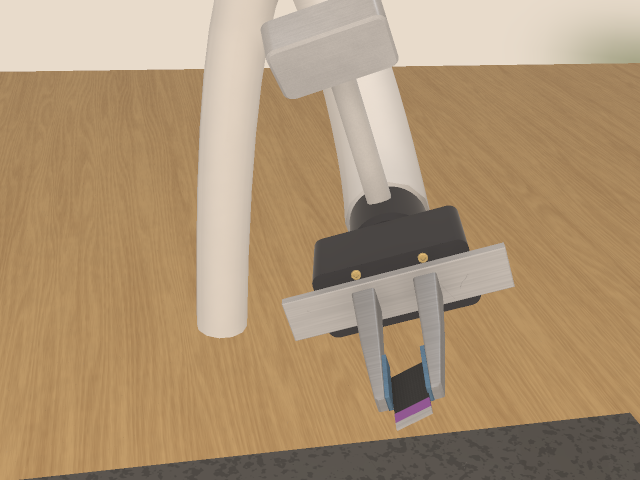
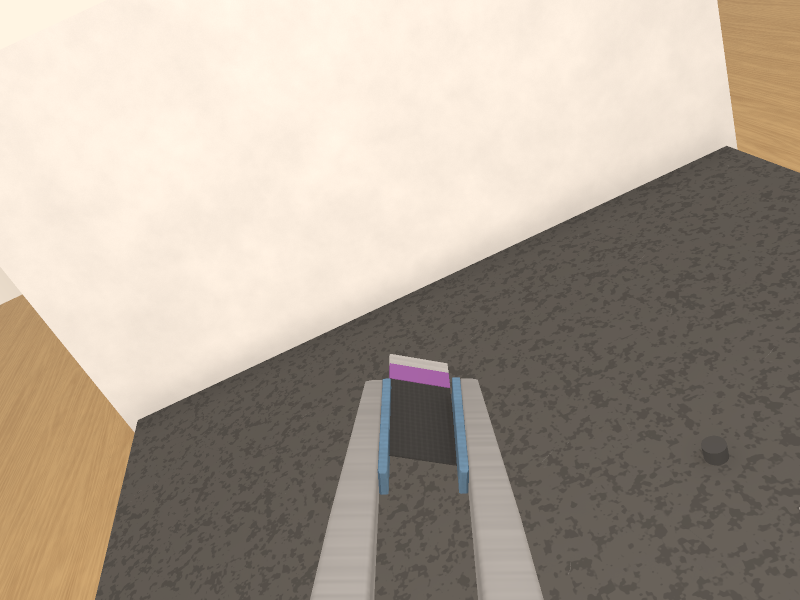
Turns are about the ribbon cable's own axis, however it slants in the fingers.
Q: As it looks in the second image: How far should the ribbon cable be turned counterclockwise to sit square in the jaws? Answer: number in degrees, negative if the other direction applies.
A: 15
